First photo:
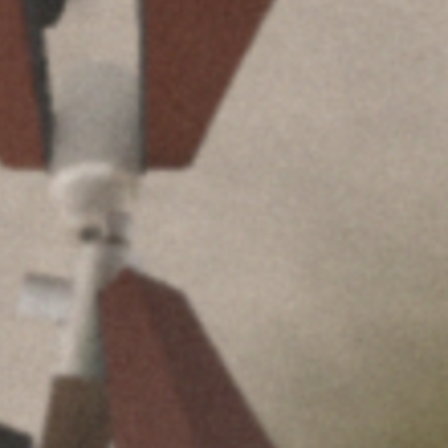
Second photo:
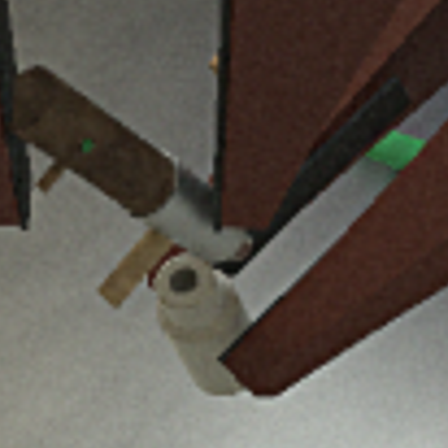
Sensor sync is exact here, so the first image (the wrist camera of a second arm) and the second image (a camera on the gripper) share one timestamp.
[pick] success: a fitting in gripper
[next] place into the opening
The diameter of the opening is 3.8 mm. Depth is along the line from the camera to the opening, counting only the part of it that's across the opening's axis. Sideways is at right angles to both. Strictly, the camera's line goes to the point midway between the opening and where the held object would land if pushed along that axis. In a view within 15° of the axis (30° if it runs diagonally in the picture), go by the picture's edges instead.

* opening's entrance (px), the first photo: (93, 235)
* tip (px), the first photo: (120, 216)
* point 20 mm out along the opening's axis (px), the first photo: (88, 384)
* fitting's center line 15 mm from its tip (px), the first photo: (95, 344)
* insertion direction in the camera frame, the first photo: [0.00, -0.76, 0.64]
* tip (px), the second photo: (240, 248)
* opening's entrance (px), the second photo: (184, 280)
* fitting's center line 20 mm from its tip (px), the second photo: (146, 182)
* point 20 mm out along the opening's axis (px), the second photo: (140, 199)
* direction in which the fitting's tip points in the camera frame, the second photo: [0.56, 0.40, 0.72]
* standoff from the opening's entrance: 3 mm
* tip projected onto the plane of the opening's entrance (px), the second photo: (245, 259)
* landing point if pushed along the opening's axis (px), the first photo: (120, 196)

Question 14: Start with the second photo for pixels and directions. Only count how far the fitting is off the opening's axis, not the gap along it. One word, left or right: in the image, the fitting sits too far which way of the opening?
right

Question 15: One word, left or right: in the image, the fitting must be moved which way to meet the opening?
left

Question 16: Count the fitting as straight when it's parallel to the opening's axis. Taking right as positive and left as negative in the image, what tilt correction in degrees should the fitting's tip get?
-18.9°

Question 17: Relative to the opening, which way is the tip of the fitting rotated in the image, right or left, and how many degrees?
Right, 18.9 degrees
